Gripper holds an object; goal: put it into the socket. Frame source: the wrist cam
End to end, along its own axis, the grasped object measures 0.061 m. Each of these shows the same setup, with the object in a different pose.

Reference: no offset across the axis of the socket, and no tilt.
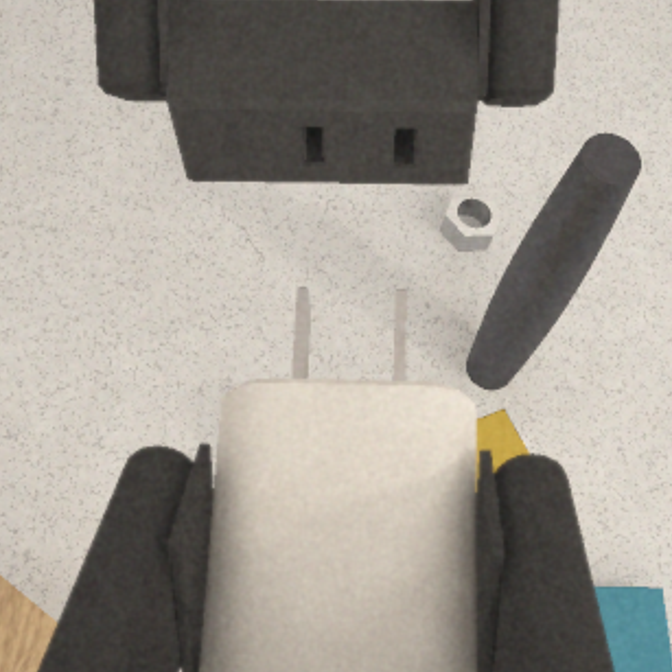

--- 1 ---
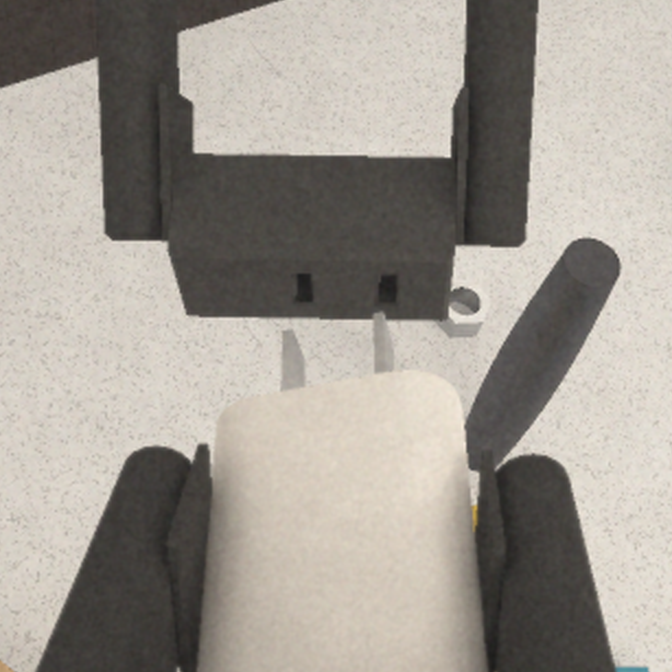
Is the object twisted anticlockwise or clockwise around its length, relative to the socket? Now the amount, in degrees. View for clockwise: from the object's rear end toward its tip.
12.6 degrees anticlockwise

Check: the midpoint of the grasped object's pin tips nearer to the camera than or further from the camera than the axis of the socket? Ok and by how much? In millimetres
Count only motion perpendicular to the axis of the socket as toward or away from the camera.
8 mm nearer

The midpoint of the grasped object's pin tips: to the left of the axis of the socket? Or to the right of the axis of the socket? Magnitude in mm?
1 mm left
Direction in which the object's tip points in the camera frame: [-0.02, -0.81, 0.58]

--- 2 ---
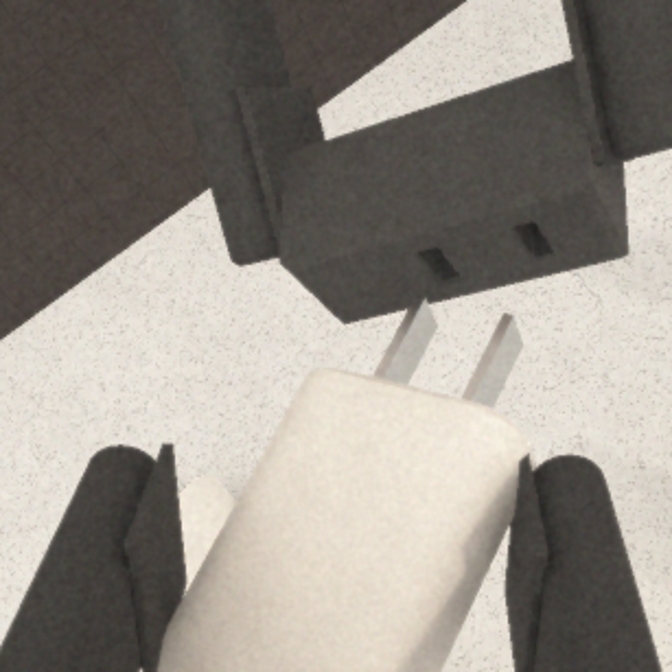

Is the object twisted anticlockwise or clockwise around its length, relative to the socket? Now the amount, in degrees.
6.9 degrees clockwise

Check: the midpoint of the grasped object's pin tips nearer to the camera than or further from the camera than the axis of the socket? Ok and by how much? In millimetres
7 mm further

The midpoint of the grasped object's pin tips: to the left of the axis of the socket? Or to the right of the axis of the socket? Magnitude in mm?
2 mm left
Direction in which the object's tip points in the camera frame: [0.44, -0.85, 0.28]

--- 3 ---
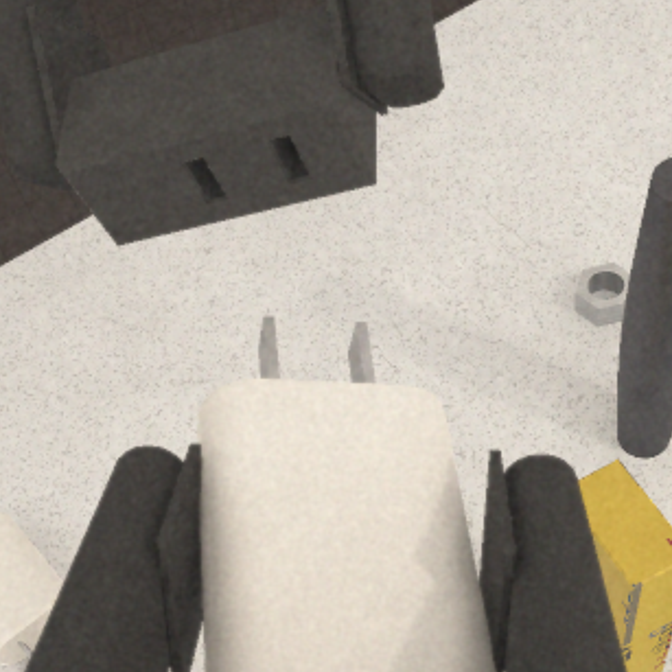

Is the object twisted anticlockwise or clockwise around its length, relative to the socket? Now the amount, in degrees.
29.7 degrees clockwise

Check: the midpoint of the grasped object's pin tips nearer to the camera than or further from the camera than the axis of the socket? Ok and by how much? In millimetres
9 mm further

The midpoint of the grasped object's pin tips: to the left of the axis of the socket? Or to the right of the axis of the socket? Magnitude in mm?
10 mm right
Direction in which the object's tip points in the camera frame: [-0.11, -0.82, 0.57]

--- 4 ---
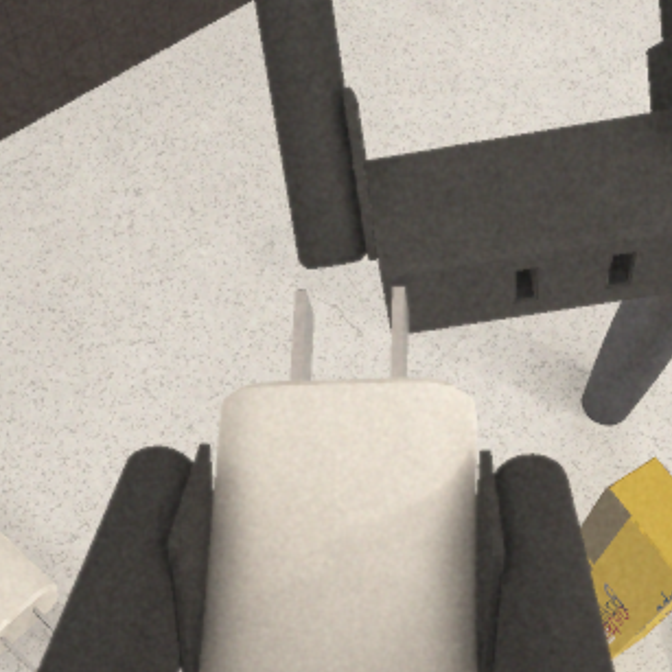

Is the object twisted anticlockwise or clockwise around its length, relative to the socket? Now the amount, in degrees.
0.3 degrees anticlockwise

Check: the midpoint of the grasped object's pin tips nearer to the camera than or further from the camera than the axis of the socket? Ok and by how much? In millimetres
7 mm nearer

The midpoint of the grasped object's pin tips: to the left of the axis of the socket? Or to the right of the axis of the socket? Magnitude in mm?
29 mm left
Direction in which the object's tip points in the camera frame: [0.03, -0.94, 0.33]

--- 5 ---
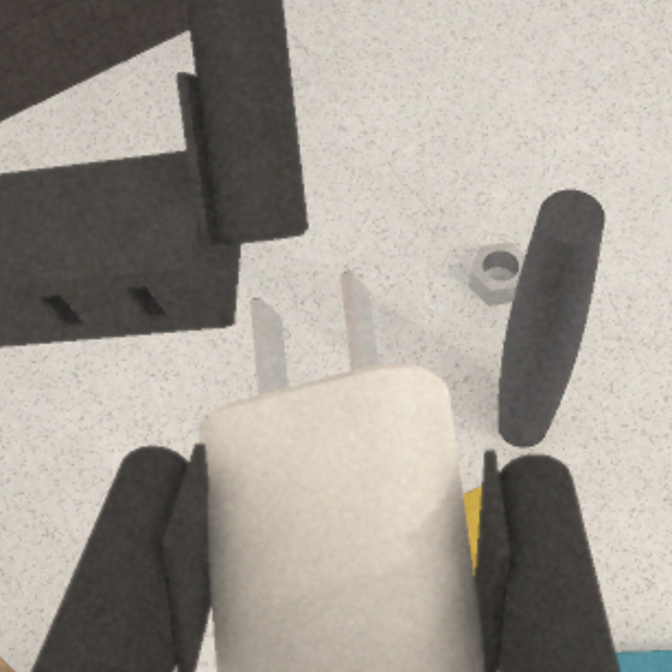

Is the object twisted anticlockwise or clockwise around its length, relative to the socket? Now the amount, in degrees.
9.5 degrees anticlockwise

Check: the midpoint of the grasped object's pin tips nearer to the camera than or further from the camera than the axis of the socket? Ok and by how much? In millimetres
14 mm nearer

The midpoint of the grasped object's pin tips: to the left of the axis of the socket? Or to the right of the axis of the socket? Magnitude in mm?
27 mm right
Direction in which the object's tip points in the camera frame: [-0.11, -0.96, 0.26]

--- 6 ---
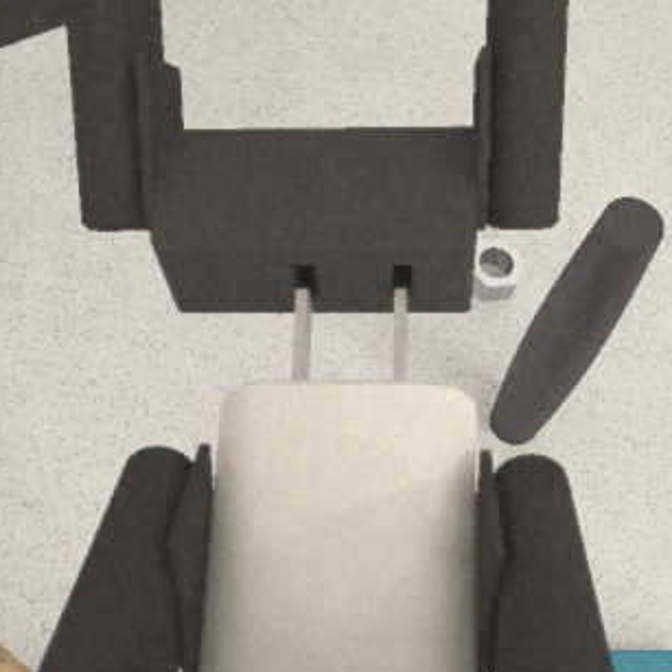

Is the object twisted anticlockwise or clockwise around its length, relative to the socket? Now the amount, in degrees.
0.0 degrees

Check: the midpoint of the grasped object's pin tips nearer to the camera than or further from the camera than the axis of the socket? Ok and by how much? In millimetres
0 mm

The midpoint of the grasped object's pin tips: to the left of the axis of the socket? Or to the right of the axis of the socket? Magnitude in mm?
0 mm
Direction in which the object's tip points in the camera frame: [0.03, -0.95, 0.32]

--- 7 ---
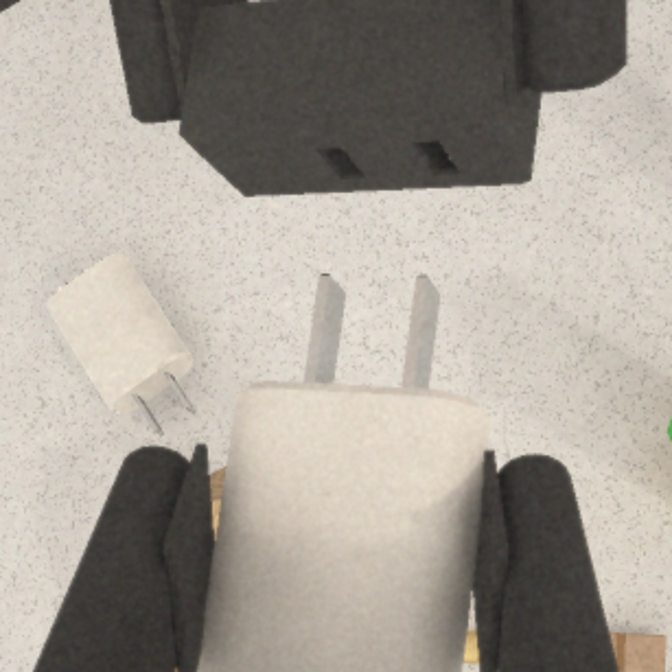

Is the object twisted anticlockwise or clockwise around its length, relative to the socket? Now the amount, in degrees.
3.7 degrees clockwise

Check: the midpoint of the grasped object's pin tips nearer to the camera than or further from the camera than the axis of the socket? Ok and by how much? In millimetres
4 mm further

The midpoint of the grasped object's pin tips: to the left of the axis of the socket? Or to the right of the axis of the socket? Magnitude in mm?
1 mm right
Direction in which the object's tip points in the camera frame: [0.13, -0.98, 0.12]
